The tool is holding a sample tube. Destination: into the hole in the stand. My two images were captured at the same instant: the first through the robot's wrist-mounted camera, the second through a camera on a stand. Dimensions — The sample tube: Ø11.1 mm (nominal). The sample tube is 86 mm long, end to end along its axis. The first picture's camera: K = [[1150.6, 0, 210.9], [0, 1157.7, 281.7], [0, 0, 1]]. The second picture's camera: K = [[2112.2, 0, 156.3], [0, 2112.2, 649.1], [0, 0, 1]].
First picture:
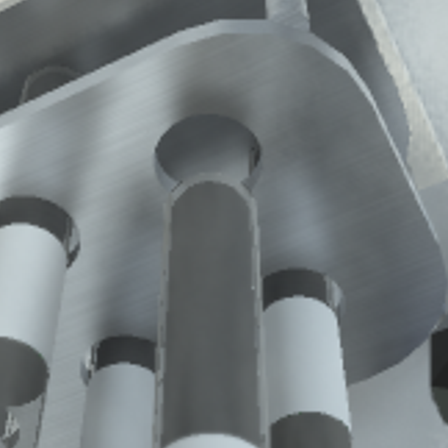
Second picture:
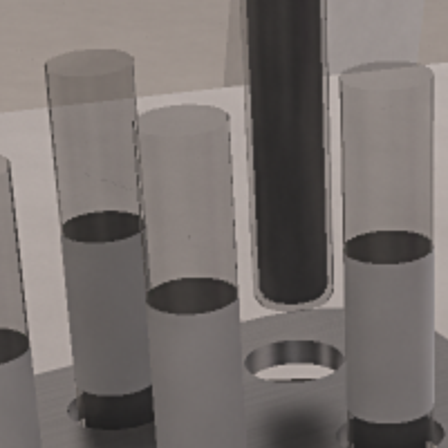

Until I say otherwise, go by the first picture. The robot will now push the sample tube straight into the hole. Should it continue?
Yes. It's lined up and straight, so slide it straight in.

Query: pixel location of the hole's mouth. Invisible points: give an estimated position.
[208, 161]

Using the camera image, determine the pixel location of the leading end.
[210, 207]

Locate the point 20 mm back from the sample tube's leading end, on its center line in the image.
[210, 315]

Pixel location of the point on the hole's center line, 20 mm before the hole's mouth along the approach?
[208, 259]

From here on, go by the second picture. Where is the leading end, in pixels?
[293, 297]

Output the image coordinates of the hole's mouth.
[293, 360]

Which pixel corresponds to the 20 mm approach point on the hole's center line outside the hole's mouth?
[288, 224]

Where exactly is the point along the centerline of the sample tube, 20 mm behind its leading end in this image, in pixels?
[288, 156]

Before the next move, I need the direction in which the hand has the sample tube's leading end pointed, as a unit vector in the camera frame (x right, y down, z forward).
[0.07, 0.85, 0.53]

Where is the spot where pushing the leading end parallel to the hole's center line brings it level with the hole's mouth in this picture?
[296, 361]

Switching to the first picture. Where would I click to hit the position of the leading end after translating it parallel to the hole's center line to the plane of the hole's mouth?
[210, 163]
